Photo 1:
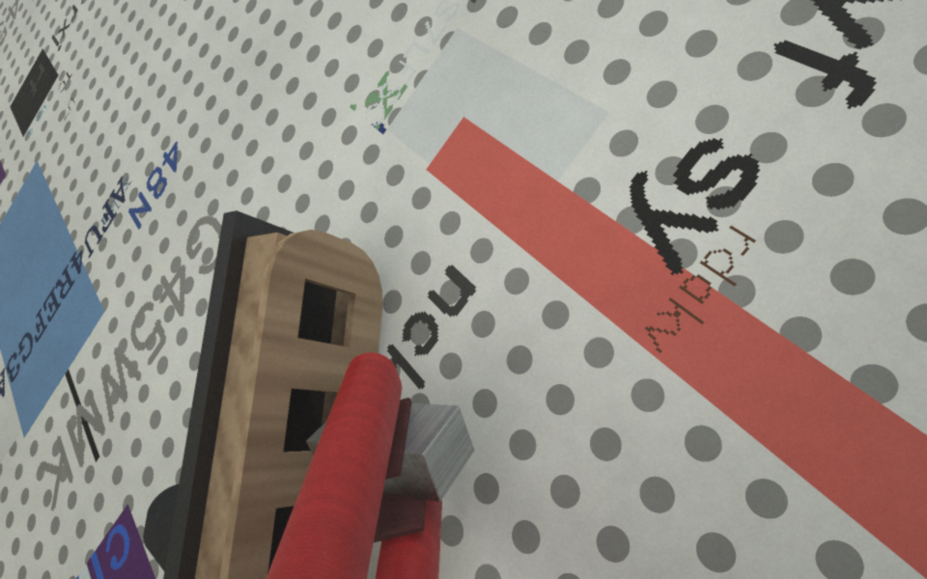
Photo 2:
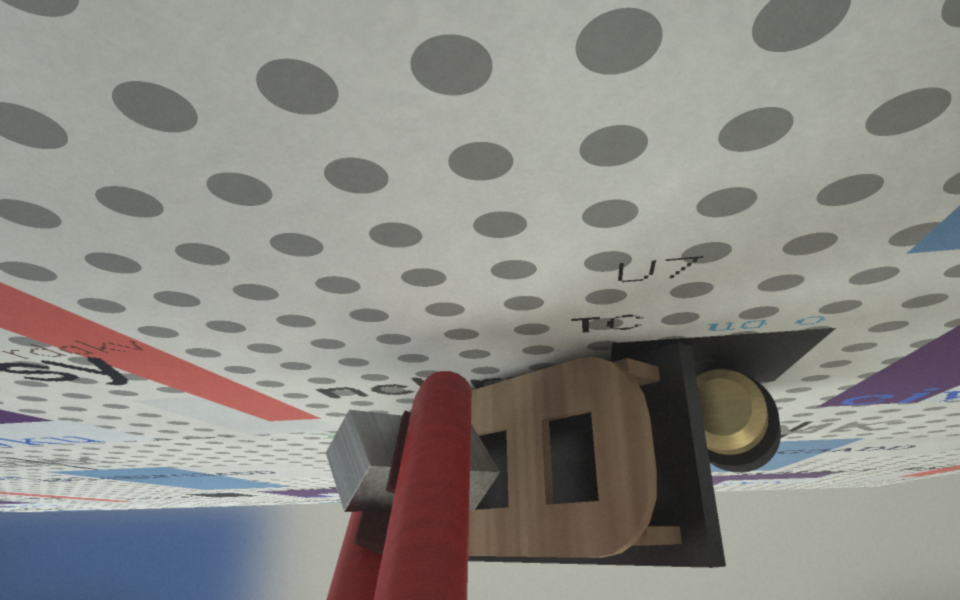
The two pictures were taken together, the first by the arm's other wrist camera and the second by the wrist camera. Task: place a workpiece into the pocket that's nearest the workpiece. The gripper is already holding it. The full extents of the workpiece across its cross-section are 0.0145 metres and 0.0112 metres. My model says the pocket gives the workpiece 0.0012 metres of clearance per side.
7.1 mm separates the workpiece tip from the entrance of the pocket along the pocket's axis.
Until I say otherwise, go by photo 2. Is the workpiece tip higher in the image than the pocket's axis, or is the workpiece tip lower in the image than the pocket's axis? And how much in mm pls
higher, 0.5 mm

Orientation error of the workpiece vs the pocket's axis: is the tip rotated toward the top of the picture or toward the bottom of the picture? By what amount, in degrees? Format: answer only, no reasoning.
up, 1°

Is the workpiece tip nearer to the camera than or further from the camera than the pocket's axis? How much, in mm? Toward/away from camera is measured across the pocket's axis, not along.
nearer, 3.6 mm

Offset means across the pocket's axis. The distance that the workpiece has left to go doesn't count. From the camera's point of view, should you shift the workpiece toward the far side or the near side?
The far side

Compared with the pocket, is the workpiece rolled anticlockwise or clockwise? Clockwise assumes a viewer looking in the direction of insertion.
anticlockwise

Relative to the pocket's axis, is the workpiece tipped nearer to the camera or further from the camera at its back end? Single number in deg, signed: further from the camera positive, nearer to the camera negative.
0
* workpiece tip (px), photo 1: (337, 439)
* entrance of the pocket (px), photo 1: (316, 420)
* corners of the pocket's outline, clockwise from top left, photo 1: (291, 388), (345, 392), (339, 451), (282, 453)
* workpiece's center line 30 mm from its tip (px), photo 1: (449, 452)
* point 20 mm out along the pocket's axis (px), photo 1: (384, 426)
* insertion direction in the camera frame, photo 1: [-0.86, 0.07, 0.51]
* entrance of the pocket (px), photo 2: (487, 469)
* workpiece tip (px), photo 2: (473, 465)
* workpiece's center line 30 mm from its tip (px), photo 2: (347, 458)
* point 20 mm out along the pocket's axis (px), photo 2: (413, 464)
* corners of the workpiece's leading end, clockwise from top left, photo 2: (471, 423), (500, 472), (474, 511), (448, 460)
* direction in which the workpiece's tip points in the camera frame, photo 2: [0.76, 0.22, 0.61]
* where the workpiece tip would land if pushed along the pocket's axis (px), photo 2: (497, 467)
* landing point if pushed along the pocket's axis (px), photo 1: (314, 437)
